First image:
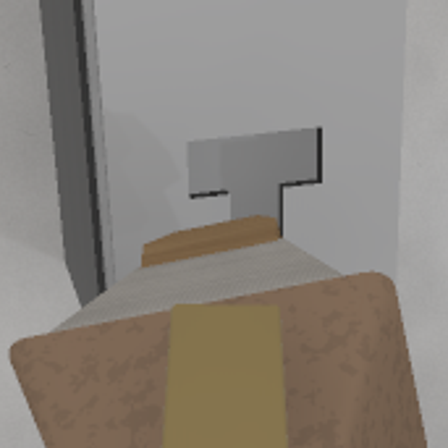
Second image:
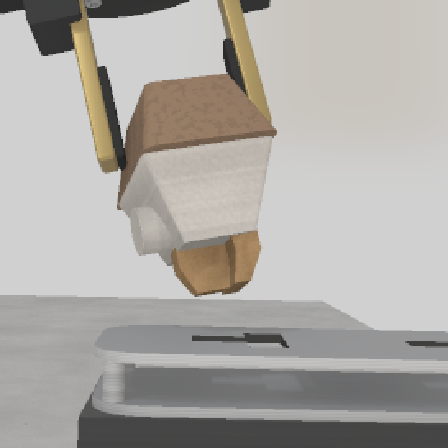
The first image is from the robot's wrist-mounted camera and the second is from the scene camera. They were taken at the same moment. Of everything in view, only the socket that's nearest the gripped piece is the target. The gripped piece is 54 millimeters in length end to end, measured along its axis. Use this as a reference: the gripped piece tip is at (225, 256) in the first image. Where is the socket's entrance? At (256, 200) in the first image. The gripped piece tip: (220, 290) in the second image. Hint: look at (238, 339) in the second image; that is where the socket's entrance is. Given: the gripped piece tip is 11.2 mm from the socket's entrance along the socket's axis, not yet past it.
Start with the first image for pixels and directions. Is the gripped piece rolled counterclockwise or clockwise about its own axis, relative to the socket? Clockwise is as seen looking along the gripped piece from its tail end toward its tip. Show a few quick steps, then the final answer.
Across its tip, its midline runs from (185, 264) to (266, 248)
Matched to the socket, that would run from (184, 256) to (267, 256)
So it's rolled about 14° counterclockwise
Final answer: Counterclockwise
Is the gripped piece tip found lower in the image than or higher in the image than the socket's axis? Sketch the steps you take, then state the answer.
Tip at (225, 256), socket at (256, 200)
Gap along the axis ≈ 11.2 mm
Pushed straight in, it lands at (208, 232)
Its miss has a component of 27.2 px toward the bottom of the picture
Scale that way ≈ 5.58 px/mm
Offset = 27.2 / 5.58 = 4.9 mm
Final answer: Lower
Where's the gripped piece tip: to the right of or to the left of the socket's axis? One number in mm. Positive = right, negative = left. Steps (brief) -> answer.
Tip at (225, 256), socket at (256, 200)
Gap along the axis ≈ 11.2 mm
Pushed straight in, it lands at (208, 232)
Its miss has a component of 48.6 px left
Scale that way ≈ 5.73 px/mm
Offset = 48.6 / 5.73 = 8.5 mm
Final answer: -8.5
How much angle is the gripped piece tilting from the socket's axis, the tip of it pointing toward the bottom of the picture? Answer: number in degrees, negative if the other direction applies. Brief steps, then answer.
Tip at (225, 256)
10 mm back along its center line: (225, 296)
If it were straight, that would be at (243, 280)
The difference has a component of 15.8 px toward the bottom of the picture
At about 6.04 px/mm, that's 15.8 / 6.04 = 2.6 mm
Its tail end leans asin(2.6 / 10) = 15° that way, so its tip points toward the top of the picture
Final answer: -15
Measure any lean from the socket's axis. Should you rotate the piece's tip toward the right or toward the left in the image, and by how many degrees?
Toward the left, 15°
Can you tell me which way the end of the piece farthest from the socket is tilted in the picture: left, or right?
Left
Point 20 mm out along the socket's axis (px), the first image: (295, 242)
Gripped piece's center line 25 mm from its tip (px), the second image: (199, 200)
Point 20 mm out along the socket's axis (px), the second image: (240, 258)
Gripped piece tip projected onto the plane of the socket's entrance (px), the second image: (219, 334)
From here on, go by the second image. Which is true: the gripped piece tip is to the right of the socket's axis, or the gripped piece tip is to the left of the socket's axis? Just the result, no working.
Left
